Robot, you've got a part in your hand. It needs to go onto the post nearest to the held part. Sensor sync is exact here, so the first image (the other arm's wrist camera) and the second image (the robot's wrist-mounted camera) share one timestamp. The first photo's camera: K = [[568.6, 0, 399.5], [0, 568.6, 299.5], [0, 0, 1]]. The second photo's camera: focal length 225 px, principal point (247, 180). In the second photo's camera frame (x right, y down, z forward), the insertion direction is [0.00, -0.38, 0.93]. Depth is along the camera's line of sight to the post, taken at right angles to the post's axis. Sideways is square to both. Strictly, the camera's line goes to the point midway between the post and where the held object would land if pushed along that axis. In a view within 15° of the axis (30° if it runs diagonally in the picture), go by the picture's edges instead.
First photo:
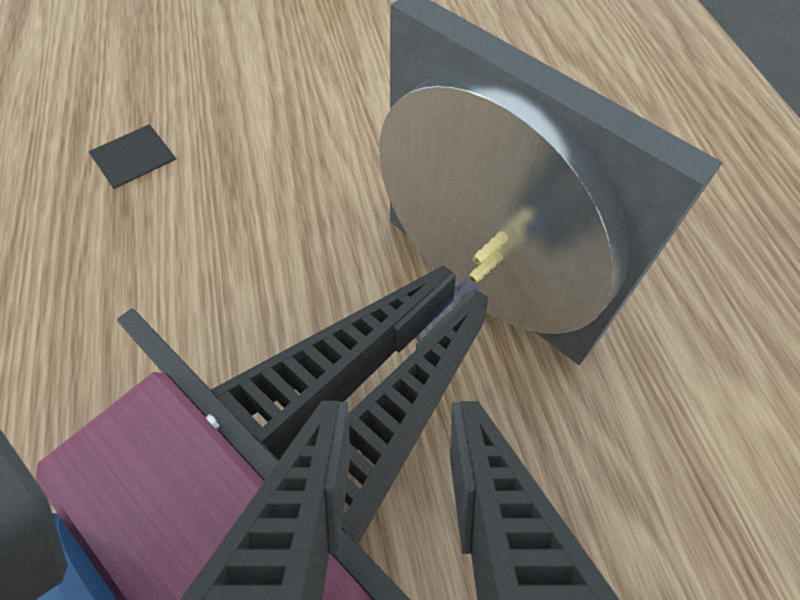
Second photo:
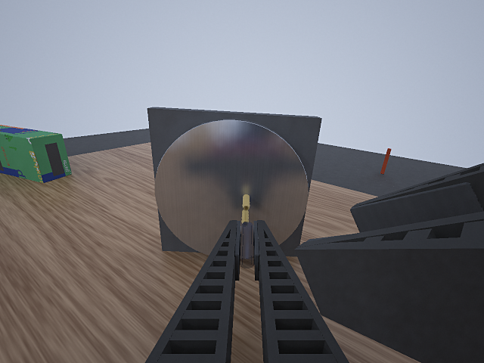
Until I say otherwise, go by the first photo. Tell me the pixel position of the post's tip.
(472, 279)

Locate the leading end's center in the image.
(472, 285)

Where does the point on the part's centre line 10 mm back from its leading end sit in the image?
(452, 306)

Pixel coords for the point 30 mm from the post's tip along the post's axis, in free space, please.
(410, 338)

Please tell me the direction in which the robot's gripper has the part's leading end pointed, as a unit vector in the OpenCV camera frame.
[0.68, -0.71, 0.21]

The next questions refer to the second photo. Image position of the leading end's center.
(247, 226)

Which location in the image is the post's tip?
(245, 224)

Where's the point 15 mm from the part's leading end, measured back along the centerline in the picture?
(247, 246)

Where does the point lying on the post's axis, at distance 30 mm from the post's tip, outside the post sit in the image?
(244, 260)

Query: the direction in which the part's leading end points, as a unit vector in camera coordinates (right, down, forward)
[0.01, -0.55, 0.84]

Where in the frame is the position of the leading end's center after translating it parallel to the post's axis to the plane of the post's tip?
(247, 224)

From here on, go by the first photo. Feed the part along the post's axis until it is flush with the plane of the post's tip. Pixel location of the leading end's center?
(475, 282)

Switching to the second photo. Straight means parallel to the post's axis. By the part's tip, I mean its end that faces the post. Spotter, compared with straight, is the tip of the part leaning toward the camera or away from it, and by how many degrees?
Toward the camera, 11°

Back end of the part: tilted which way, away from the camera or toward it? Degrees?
Away from the camera, 11°

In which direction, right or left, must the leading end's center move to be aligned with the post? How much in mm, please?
1.3 mm left

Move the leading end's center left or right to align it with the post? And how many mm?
1.3 mm left

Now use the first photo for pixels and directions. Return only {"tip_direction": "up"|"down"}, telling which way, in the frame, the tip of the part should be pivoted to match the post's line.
{"tip_direction": "down"}

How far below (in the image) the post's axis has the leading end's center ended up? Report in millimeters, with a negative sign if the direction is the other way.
+1.2

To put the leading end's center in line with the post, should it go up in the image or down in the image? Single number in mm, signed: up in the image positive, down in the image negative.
+1.2
